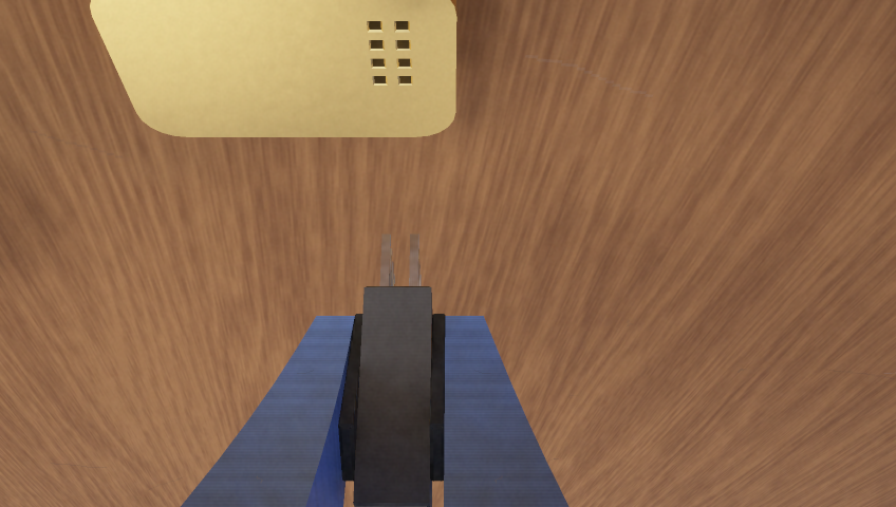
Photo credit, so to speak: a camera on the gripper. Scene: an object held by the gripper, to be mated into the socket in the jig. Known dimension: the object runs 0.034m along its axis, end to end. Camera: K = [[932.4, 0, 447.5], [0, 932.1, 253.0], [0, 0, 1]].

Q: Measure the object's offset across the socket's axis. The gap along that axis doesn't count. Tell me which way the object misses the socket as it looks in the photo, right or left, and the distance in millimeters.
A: Right, 2.4 millimeters

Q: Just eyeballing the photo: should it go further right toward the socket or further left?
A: It should go further left.

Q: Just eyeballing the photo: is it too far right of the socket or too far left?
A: It's too far right.

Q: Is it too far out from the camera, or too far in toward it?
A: Too far out from the camera, 10.8 mm.

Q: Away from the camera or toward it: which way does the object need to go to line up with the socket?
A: toward
